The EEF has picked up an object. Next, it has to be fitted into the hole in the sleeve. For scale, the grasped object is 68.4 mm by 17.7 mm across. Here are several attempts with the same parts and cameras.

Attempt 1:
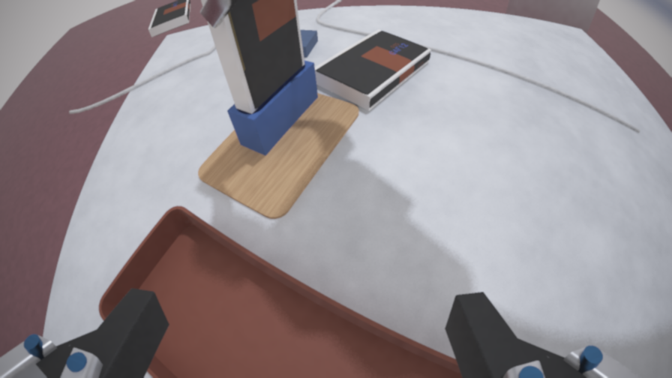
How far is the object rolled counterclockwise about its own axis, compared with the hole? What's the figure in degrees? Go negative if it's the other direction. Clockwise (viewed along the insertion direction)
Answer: 0.0
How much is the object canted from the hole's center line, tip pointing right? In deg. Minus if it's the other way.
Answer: 0.0
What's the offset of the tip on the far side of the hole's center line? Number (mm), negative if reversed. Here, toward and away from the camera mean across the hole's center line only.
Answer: 0.0
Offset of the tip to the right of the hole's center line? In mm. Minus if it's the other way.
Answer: 0.0

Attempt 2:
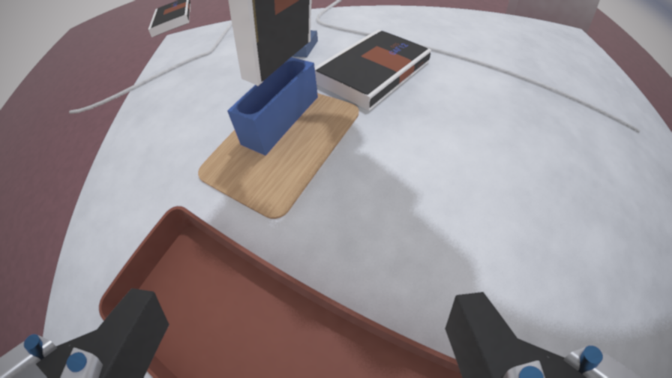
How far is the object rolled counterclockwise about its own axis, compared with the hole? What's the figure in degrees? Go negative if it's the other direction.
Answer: 0.0
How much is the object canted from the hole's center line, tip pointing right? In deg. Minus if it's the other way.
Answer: -5.6
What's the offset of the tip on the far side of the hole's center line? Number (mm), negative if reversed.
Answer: 11.9
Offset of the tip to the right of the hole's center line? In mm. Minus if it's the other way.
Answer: 8.4

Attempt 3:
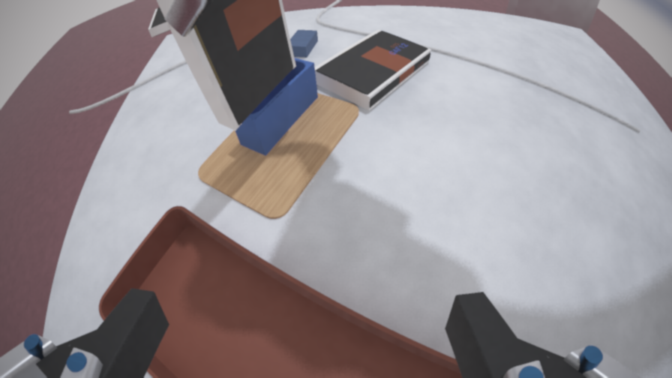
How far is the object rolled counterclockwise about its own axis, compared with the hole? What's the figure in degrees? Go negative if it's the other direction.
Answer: -1.1
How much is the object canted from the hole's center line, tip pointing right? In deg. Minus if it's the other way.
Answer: 3.2
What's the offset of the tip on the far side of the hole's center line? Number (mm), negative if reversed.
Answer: -24.2
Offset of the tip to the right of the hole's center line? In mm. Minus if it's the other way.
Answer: -10.8

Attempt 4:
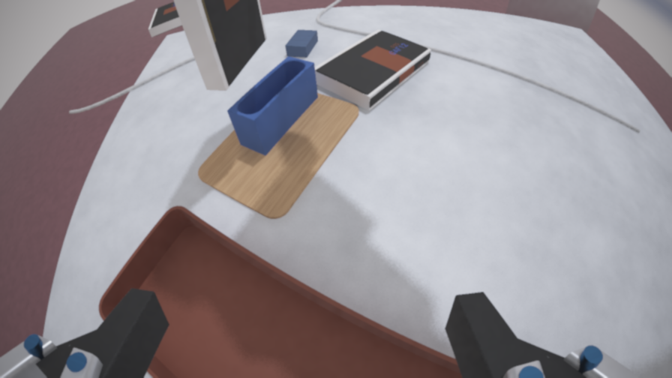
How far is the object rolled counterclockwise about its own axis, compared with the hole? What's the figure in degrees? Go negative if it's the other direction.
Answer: 15.7
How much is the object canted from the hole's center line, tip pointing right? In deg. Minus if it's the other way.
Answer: 0.0
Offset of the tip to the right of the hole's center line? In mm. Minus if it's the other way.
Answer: -19.7

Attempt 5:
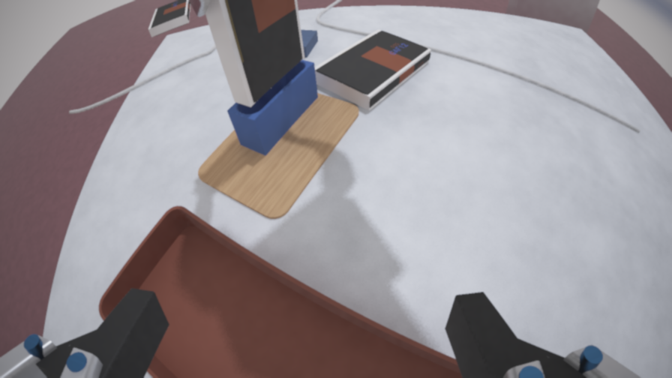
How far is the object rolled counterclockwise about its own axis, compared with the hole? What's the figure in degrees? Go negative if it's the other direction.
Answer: 0.0
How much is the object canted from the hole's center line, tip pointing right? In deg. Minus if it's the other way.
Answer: 0.2
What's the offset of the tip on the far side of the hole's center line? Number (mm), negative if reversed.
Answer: -0.5
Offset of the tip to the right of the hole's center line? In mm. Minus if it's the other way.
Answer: 0.6

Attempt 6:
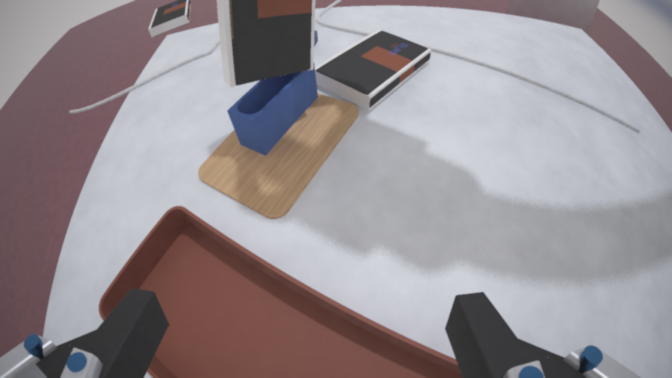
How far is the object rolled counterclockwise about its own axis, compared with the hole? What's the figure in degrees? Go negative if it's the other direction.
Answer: -25.1
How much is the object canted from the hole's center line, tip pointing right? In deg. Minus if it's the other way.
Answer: -9.3
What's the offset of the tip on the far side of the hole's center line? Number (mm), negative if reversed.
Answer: 0.4
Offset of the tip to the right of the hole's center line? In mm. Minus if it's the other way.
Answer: 0.1
